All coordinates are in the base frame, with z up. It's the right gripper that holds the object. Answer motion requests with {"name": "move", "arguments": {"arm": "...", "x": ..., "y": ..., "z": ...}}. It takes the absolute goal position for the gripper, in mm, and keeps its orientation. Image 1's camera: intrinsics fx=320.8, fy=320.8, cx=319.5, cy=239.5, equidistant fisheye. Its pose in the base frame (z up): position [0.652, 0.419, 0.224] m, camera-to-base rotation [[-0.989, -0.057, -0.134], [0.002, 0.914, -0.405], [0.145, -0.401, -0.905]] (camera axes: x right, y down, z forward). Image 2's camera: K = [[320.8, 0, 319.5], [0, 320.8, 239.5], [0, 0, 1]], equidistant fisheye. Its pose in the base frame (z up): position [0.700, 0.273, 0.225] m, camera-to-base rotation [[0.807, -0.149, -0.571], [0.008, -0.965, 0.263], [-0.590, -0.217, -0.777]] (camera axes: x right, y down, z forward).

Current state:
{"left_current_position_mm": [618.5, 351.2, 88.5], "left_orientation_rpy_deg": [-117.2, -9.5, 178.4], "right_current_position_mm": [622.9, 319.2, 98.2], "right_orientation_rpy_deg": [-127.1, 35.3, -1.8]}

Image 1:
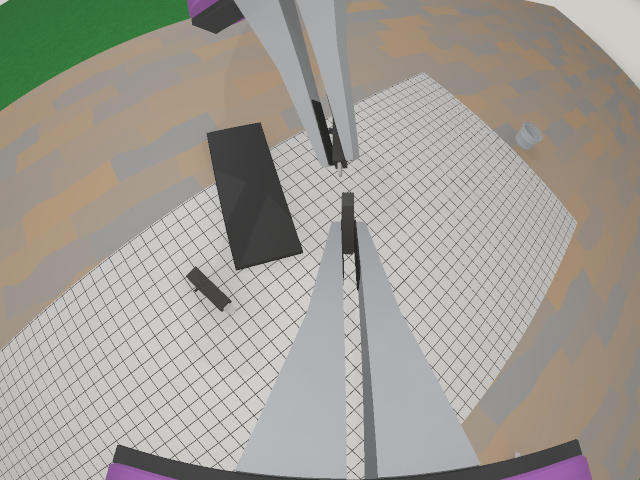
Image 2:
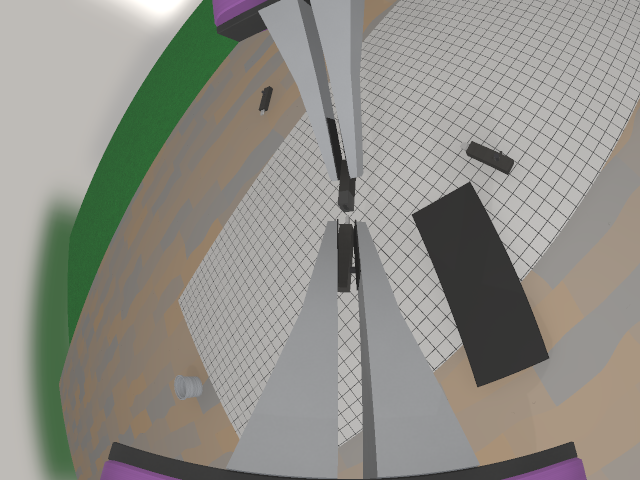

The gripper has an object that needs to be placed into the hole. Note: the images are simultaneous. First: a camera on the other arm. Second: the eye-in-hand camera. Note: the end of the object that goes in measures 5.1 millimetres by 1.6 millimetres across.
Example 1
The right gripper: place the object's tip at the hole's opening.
{"name": "move", "arguments": {"arm": "right", "x": 618.1, "y": 326.7, "z": 92.4}}
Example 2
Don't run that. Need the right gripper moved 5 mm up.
{"name": "move", "arguments": {"arm": "right", "x": 622.9, "y": 319.2, "z": 103.2}}
